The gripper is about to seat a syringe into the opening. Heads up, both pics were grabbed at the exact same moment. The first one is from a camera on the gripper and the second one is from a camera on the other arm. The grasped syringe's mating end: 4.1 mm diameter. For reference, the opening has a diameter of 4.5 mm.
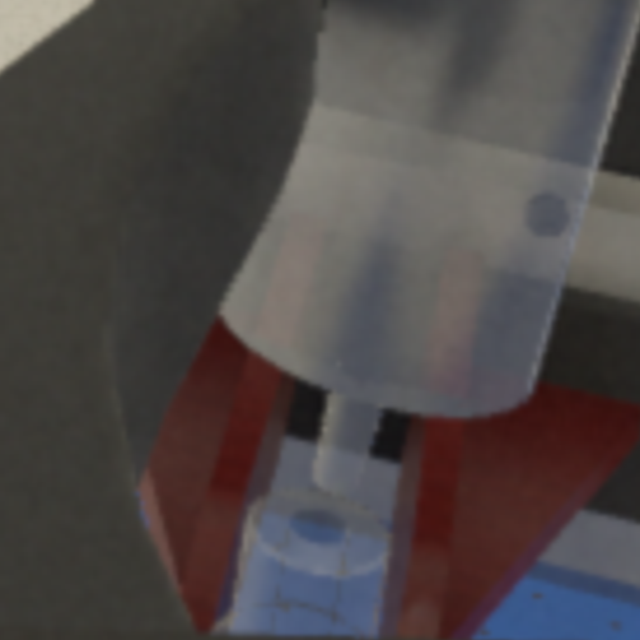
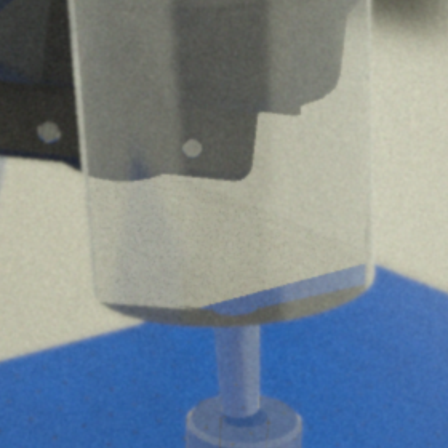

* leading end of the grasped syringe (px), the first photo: (334, 482)
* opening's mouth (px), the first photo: (319, 527)
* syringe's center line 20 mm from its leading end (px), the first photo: (399, 239)
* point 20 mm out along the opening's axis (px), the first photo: (361, 285)
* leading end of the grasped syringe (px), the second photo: (240, 407)
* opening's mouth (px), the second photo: (244, 416)
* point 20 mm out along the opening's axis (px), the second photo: (252, 202)
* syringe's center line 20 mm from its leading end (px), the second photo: (229, 185)
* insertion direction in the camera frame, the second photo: [-0.04, 1.00, 0.07]
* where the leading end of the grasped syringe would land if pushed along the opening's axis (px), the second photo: (239, 430)
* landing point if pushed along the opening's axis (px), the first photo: (329, 507)
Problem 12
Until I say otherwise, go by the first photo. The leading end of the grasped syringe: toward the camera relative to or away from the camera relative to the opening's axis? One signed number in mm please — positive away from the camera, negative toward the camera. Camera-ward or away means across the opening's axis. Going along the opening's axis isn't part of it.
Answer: 3
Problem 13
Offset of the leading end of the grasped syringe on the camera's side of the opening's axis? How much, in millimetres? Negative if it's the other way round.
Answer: -3
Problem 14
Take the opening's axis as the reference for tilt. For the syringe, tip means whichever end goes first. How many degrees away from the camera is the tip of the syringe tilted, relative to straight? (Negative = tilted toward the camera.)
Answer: -4°
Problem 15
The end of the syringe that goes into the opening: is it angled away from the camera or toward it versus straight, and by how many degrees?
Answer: Toward the camera, 4°
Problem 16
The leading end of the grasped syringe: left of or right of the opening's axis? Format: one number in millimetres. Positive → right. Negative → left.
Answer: 1
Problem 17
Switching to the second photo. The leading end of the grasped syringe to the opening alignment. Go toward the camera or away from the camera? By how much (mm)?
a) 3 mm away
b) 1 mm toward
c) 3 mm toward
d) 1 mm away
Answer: a
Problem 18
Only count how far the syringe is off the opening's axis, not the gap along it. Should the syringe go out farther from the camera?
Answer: Yes
